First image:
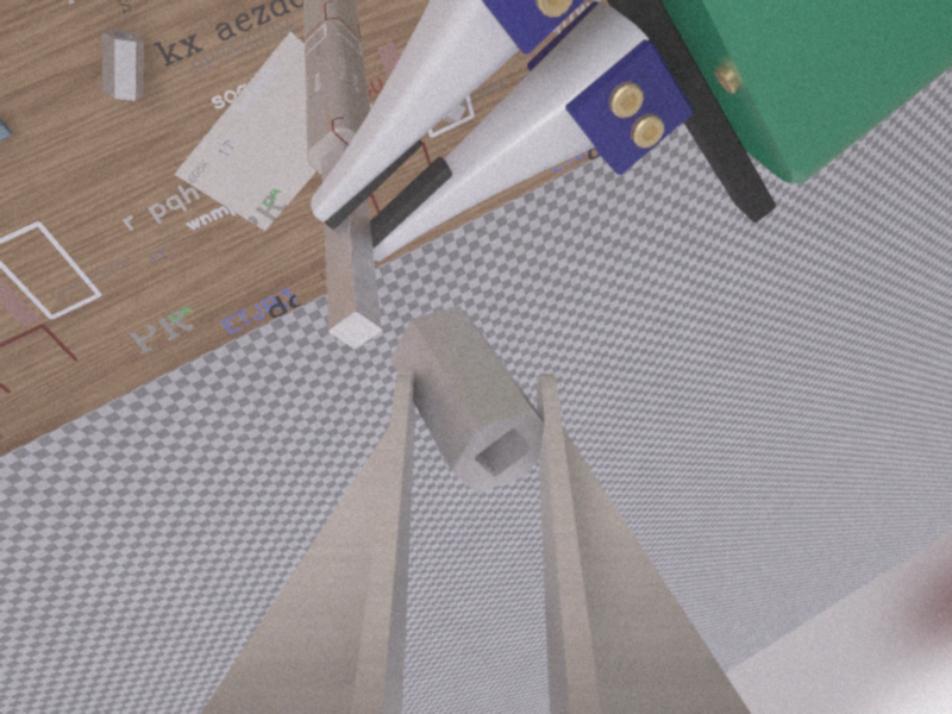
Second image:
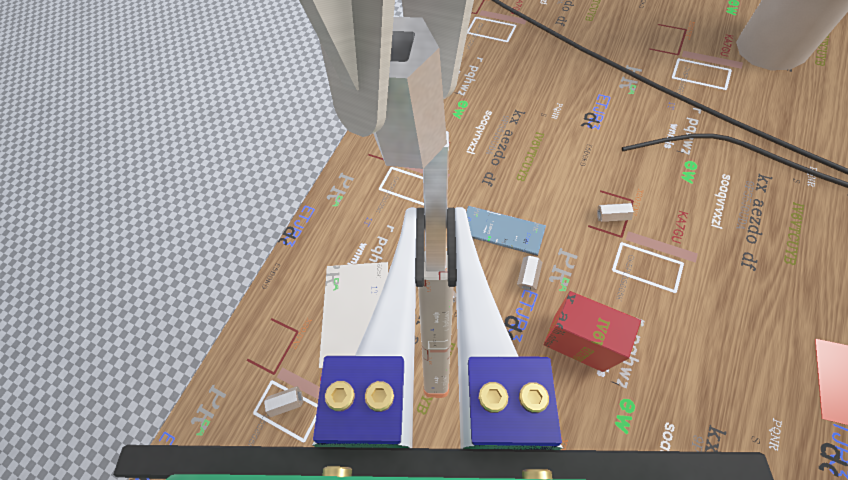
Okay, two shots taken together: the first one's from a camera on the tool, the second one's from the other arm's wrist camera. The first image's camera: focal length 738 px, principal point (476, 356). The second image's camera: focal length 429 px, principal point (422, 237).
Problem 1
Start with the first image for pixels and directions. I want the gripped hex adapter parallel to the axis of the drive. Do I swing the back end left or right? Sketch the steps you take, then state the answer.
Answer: Leading end at (436, 344)
20 mm back along its center line: (490, 431)
If it were straight, that would be at (454, 450)
The difference has a component of 37.7 px right
At about 7.2 px/mm, that's 37.7 / 7.2 = 5.2 mm
Its back end leans asin(5.2 / 20) = 15° that way, so its leading end points left
Answer: Left
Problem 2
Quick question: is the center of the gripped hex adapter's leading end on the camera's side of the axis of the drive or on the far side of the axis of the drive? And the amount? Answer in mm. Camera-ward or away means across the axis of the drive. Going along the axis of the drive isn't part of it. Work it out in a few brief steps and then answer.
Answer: The first image: leading end at (436, 344), drive at (355, 330)
The second image: leading end at (410, 141), drive at (435, 139)
Let g be the gap along the axis, d the offset away from the first image's camera, and s the offset to the right in the first image
s ≈ 12.5 mm
In the first image it looks 3.0 mm out along the axis: 0.72 g + 0.69 d - 0.05 s = 3.0
In the second image it looks -5.2 mm across the axis (right is positive): -0.79 d - 0.61 s = -5.2
Solving: g = 8.0 mm, d = -3.1 mm
Answer: Camera's side, 3.1 mm
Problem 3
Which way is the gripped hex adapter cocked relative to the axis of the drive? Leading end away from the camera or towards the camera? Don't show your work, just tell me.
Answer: Away
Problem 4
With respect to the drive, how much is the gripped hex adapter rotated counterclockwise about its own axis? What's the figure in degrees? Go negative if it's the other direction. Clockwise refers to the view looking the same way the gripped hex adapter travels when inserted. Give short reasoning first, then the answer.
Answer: Across its leading end, its midline runs from (402, 370) to (470, 318)
Matched to the drive, that would run from (406, 373) to (466, 314)
So it's rolled about 10° clockwise
Answer: -10
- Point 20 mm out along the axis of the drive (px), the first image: (363, 429)
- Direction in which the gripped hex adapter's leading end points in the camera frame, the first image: [-0.41, -0.61, 0.67]
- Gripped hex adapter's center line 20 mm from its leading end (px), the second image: (395, 66)
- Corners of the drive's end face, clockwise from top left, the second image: (422, 131), (448, 131), (448, 146), (422, 147)
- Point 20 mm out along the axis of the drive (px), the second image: (435, 58)
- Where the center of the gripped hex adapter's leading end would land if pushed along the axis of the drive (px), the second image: (412, 170)
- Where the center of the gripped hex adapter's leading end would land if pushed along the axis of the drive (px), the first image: (430, 309)
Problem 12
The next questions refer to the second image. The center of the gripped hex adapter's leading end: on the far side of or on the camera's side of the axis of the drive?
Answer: Camera's side
